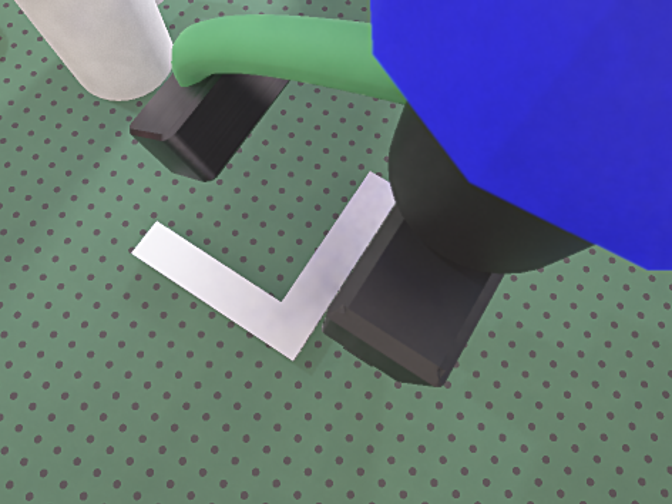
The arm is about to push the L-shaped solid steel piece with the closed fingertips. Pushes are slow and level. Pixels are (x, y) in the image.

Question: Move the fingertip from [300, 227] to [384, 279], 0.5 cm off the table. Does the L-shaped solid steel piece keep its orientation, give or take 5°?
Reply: No.
